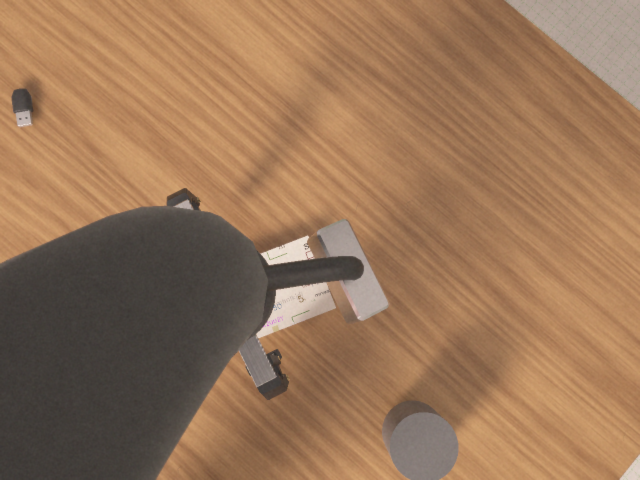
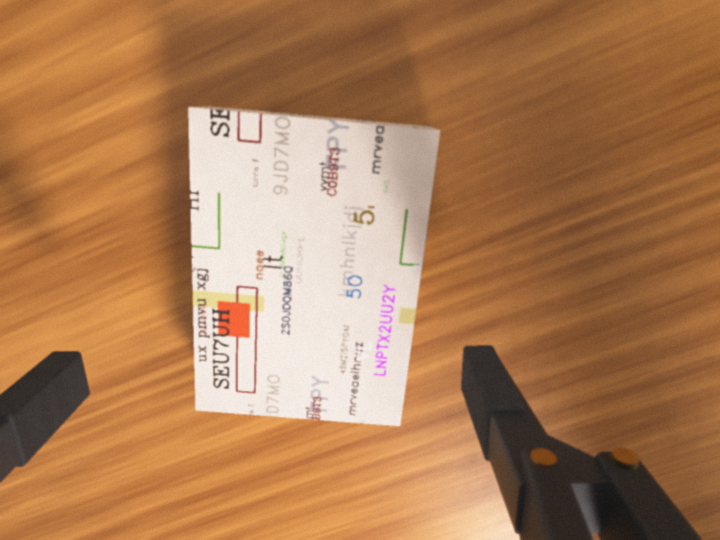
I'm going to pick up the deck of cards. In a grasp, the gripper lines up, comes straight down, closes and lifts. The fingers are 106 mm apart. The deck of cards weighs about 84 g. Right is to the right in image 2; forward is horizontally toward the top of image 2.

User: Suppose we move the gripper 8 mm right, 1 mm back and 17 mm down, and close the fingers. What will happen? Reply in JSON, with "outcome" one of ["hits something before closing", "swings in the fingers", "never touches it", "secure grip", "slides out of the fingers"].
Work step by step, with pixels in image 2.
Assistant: Open fingertips: (140, 347) and (477, 342)
Their height above the table: 11 mm
Way in: clear.
The fingers overlap it by 7 mm from their tips.
Width at the pads: 65 mm
Once gripped, the pads press on it about 5° from head-on.
Weight: about 84 g
Center of mass: (309, 273), 24 mm horizontally from the middle of where it's gripped
The pads can hold that.
Answer: {"outcome": "secure grip"}
